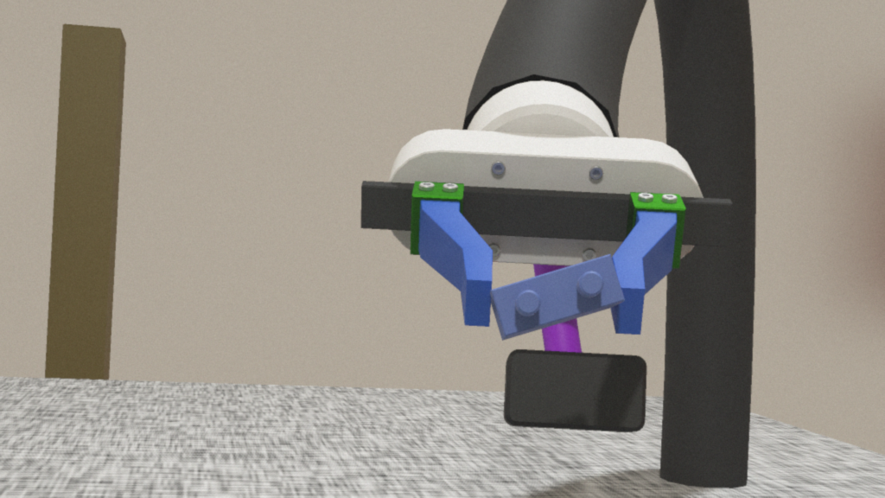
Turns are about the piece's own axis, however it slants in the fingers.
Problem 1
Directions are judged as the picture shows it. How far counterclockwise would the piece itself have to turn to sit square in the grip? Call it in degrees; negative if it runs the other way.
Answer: -20
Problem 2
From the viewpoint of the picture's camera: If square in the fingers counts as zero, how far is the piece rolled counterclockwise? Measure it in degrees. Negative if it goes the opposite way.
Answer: 20
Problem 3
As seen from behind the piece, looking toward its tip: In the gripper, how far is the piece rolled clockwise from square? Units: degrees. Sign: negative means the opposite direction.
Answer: 20
